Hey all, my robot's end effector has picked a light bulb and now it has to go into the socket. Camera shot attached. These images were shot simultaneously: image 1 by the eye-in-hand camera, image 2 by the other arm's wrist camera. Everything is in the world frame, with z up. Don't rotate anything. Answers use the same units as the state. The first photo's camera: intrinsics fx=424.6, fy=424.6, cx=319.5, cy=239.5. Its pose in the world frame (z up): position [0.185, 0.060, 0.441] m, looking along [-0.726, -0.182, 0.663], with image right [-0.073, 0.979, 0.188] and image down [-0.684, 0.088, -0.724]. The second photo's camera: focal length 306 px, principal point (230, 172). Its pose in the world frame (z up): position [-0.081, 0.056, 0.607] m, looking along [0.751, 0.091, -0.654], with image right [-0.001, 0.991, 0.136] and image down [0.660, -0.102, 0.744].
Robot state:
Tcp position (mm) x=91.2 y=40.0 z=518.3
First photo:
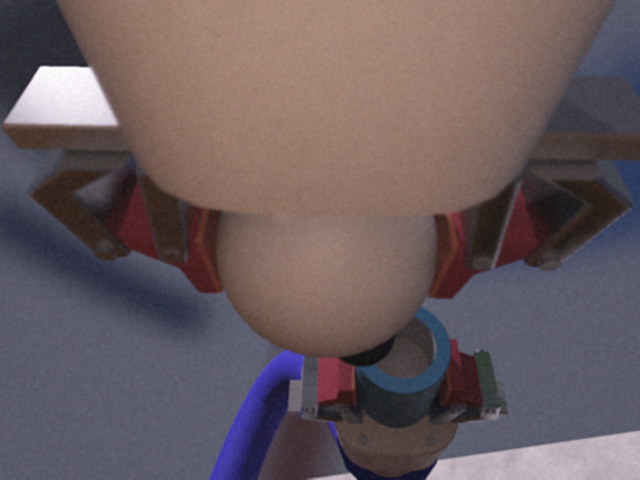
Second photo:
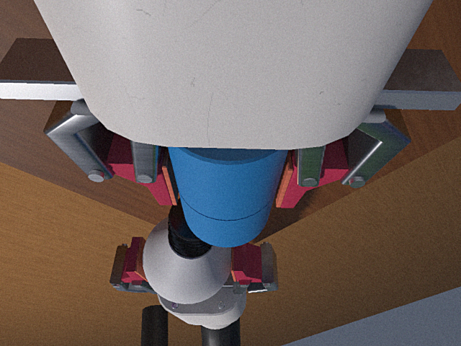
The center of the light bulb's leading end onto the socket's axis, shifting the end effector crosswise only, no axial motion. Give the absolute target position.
x=91.6 y=54.9 z=521.1
